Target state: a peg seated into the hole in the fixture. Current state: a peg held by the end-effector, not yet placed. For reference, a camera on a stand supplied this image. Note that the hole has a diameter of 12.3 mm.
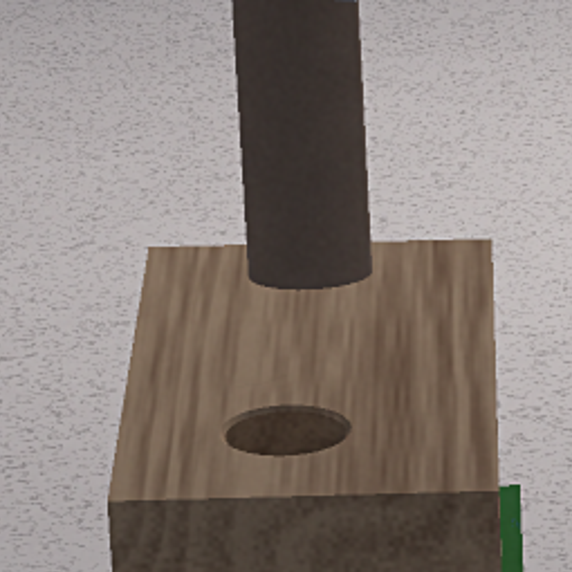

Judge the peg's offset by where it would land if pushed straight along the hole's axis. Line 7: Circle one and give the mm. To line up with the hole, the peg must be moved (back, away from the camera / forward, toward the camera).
Back, away from the camera, 11 mm

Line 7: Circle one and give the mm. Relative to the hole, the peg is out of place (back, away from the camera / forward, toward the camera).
Forward, toward the camera, 11 mm

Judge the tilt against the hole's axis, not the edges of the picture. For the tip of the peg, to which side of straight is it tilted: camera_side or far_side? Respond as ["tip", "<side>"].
["tip", "camera_side"]

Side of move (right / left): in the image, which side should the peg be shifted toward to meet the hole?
Left
